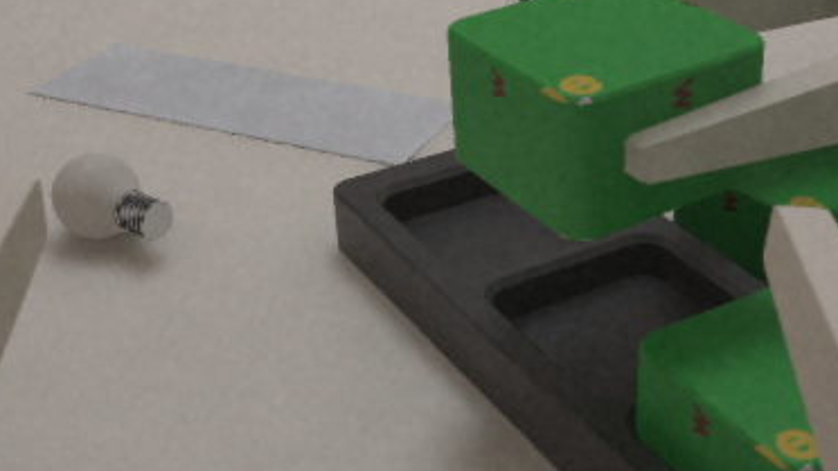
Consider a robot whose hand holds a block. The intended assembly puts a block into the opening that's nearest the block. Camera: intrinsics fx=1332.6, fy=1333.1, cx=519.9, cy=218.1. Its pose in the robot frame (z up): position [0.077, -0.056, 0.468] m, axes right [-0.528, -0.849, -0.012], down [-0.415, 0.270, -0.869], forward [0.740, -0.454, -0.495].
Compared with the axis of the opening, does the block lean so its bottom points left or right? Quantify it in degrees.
right, 1°
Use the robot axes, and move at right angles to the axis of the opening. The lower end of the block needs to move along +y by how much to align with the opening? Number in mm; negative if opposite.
-9.7
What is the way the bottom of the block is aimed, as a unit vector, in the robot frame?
[0.00, -0.03, -1.00]
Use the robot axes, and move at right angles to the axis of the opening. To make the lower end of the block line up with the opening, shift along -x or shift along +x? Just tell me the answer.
+x
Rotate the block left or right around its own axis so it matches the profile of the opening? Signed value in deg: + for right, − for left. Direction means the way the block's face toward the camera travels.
-1
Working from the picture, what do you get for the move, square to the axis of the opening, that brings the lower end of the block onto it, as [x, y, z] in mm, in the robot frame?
[1.1, -9.7, 0.0]
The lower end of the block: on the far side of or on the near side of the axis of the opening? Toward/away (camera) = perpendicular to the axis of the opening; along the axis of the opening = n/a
near side
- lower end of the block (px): x=602, y=165
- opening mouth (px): x=629, y=306
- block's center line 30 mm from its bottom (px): x=602, y=41
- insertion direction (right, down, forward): [0.01, 0.87, 0.50]
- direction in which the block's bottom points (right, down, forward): [0.03, 0.86, 0.51]
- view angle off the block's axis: 62°
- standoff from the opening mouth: 42.4 mm
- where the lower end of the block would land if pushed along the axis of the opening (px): x=599, y=320
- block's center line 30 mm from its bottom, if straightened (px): x=605, y=40
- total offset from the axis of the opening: 9.7 mm
